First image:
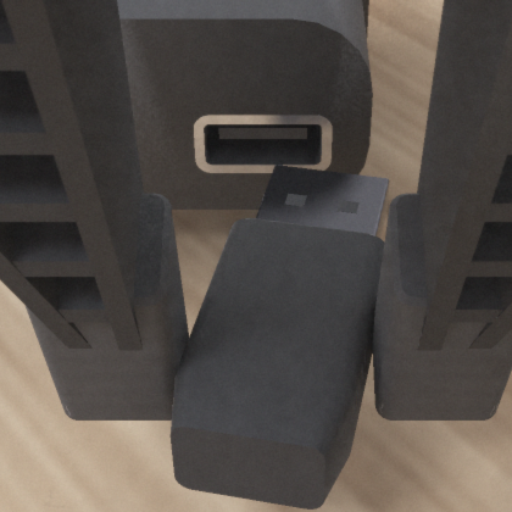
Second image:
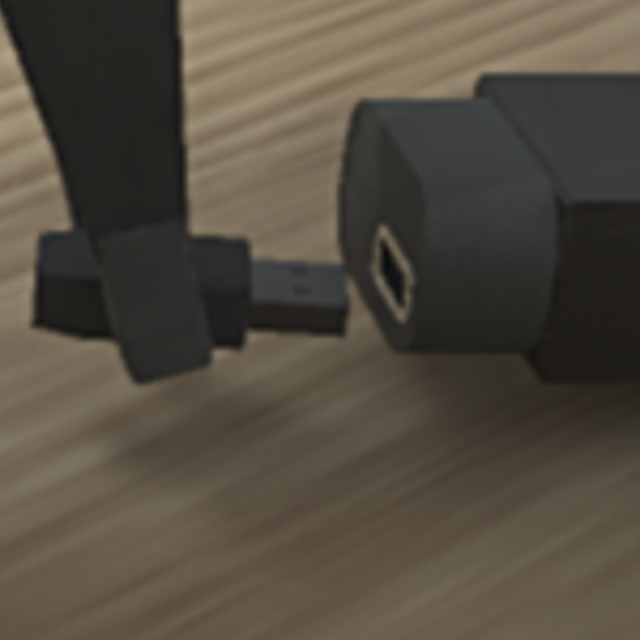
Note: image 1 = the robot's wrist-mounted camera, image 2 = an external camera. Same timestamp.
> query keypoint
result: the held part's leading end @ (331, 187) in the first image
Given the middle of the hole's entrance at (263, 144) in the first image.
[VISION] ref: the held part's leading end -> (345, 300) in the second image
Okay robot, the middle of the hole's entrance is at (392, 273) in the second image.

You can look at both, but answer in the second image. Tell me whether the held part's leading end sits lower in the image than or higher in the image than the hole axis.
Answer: Lower
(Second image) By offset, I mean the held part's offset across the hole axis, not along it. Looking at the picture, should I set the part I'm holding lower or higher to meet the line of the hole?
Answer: higher
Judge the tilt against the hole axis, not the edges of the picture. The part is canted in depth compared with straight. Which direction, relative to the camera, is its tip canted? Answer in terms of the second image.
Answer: Toward the camera
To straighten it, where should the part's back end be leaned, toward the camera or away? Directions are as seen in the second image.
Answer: It should be leaned toward the camera.
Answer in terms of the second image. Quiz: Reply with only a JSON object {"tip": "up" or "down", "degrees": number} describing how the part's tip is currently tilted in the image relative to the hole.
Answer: {"tip": "down", "degrees": 4}
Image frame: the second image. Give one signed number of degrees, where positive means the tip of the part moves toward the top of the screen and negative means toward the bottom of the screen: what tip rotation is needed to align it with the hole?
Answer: 4
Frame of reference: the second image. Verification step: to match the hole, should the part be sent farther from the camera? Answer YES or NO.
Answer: YES
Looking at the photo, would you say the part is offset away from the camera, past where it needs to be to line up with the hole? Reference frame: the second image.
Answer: No
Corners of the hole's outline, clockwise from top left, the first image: (203, 123), (322, 123), (321, 164), (205, 164)
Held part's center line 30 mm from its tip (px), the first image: (269, 395)
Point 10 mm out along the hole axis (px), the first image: (262, 199)
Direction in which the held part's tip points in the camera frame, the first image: [0.21, -0.68, 0.70]
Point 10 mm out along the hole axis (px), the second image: (314, 274)
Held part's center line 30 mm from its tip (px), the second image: (101, 284)
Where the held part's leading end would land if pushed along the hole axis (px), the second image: (408, 300)
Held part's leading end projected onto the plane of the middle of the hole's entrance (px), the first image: (329, 145)
